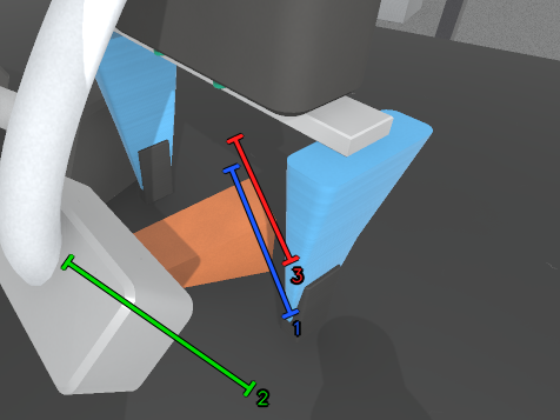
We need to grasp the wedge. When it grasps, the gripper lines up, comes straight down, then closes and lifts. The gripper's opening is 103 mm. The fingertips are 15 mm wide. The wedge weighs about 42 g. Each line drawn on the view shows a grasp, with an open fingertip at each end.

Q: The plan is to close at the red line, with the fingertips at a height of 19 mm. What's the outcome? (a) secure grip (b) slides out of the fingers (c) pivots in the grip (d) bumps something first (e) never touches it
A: b
